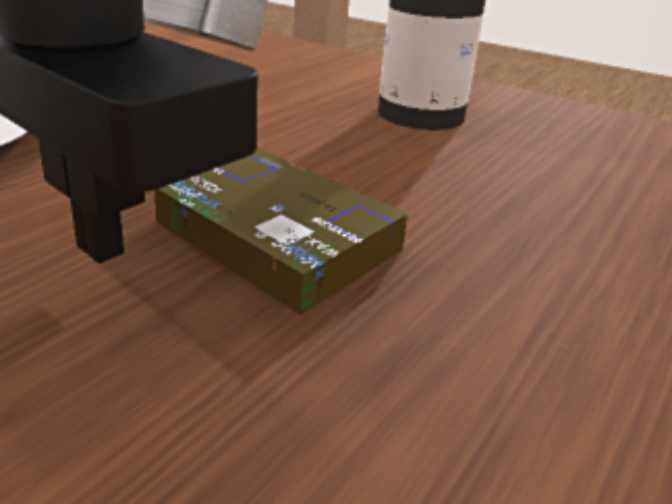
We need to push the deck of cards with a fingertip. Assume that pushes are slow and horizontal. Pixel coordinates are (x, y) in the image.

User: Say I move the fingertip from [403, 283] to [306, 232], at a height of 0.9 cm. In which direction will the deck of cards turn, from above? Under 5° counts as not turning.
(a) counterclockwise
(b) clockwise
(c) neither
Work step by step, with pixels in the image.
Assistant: In the image, it goes mostly left.
The center of mass is at [277, 217].
The push's line passes through the center of mass.
Pushing left, through the center of mass, slides it with almost no turn.
Answer: c
